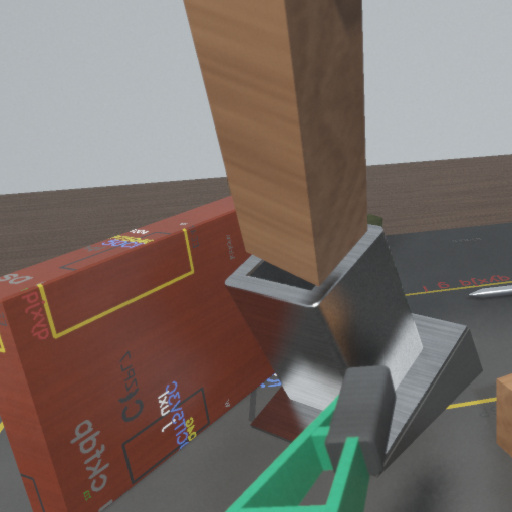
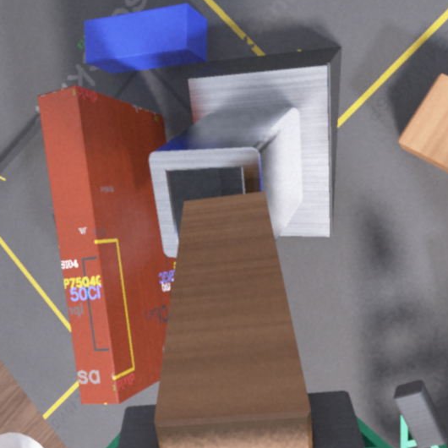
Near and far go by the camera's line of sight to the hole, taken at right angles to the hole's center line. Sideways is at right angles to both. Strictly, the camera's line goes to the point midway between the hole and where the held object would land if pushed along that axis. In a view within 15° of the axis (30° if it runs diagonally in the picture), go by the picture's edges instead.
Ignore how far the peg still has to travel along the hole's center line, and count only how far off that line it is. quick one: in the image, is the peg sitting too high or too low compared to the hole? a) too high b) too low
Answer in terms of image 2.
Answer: b
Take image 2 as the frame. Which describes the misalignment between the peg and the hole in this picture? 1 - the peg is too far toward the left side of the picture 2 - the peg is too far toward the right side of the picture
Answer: 2
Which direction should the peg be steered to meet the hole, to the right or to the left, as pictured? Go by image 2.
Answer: It should be steered to the left.
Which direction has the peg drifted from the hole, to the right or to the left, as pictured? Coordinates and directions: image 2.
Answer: It has drifted to the right.
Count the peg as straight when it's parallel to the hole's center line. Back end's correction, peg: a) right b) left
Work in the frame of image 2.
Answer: b
